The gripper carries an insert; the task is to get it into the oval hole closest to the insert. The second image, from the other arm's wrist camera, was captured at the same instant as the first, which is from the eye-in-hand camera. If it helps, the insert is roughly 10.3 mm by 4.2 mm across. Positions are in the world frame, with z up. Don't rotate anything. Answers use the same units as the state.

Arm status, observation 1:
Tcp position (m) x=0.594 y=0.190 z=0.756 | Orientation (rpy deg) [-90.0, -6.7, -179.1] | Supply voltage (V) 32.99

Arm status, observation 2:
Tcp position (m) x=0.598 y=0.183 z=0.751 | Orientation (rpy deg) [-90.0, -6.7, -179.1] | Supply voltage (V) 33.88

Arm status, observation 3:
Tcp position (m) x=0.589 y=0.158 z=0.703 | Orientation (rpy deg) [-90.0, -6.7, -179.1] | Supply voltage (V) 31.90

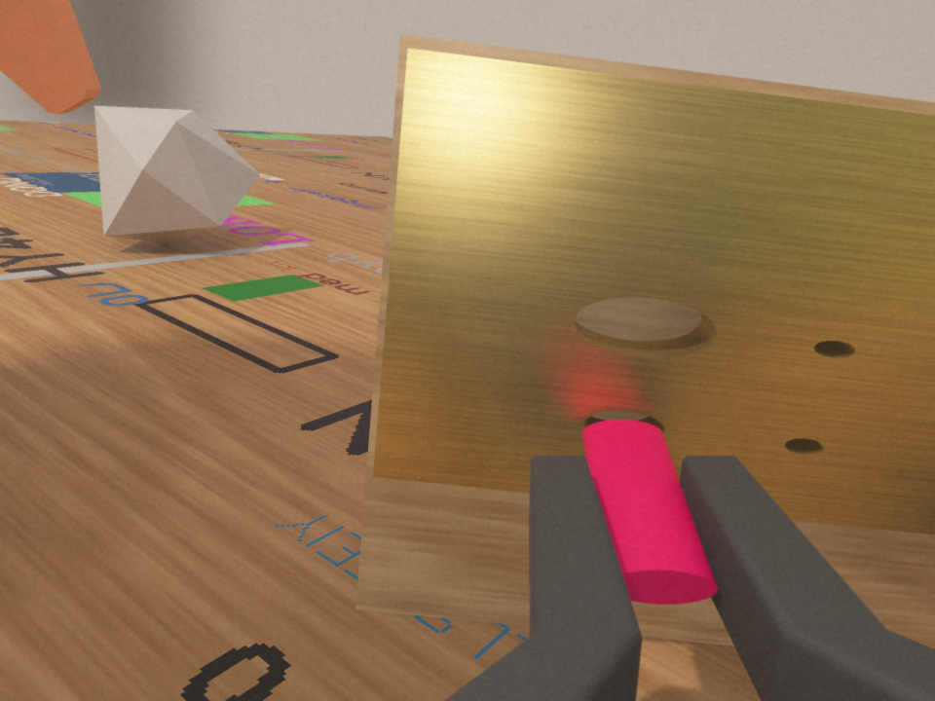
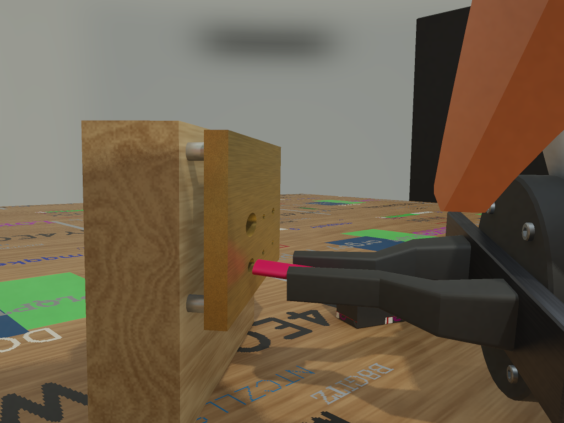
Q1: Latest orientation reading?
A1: [-90.0, -6.7, -179.1]
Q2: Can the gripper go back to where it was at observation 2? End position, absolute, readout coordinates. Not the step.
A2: x=0.598 y=0.183 z=0.751
